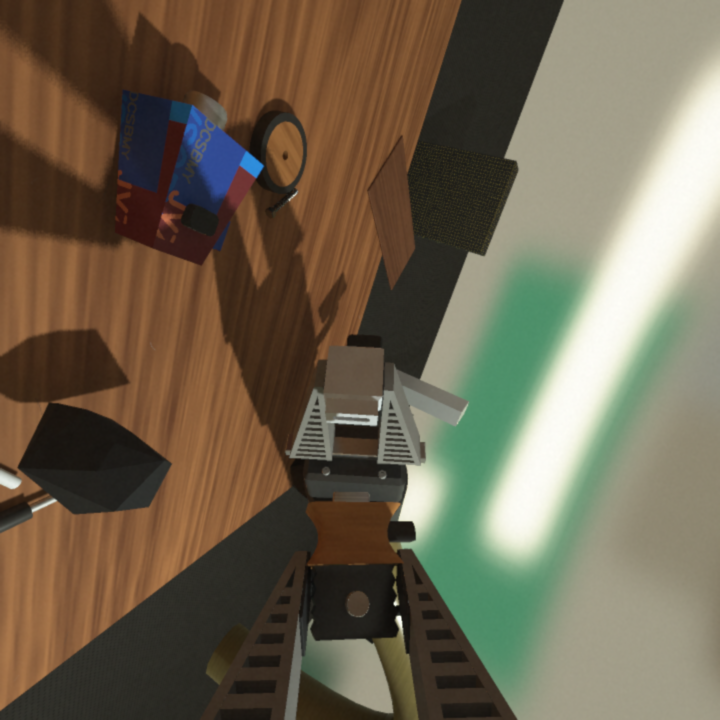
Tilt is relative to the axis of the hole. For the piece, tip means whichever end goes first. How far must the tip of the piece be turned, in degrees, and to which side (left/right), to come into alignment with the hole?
5 degrees, right

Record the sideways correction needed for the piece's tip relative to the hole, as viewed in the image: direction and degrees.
Right, 5°

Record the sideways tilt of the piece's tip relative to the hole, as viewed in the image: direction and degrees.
Left, 5°

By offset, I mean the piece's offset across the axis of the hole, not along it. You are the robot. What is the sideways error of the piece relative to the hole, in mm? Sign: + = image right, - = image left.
+2.0 mm
